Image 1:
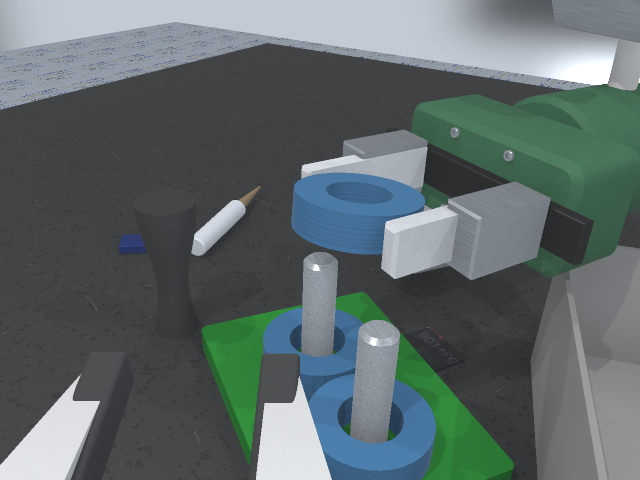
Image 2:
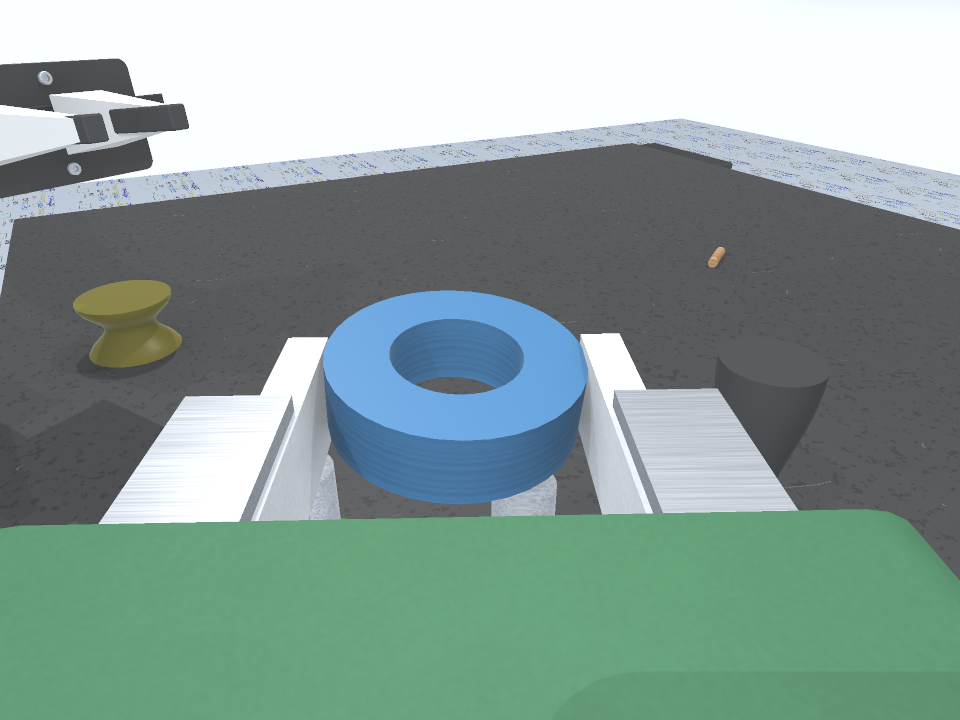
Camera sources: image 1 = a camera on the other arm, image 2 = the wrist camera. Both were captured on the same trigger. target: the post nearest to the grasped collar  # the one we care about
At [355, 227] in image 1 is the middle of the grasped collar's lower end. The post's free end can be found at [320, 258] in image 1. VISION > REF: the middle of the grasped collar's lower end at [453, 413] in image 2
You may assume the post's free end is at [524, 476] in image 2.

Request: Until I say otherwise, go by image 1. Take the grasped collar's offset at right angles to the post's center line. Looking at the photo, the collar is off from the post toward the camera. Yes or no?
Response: Yes
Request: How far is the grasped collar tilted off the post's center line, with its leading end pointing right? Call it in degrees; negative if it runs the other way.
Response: -3
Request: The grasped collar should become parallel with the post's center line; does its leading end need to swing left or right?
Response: Right
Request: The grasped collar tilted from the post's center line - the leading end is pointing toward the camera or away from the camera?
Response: Toward
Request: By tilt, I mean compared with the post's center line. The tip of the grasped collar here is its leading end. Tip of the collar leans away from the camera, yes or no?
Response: No
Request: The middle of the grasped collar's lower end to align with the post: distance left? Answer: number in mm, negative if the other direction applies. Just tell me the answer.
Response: 14
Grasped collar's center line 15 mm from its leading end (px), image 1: [359, 194]
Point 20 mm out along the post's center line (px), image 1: [322, 219]
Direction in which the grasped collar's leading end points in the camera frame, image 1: [-0.08, 0.92, 0.39]
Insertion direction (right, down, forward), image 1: [-0.03, 0.88, 0.48]
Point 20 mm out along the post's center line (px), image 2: [527, 407]
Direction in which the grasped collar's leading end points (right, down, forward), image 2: [-0.06, 0.83, 0.56]
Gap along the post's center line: 22 mm
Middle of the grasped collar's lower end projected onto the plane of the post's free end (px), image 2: [455, 493]
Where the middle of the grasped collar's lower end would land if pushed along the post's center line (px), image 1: [351, 272]
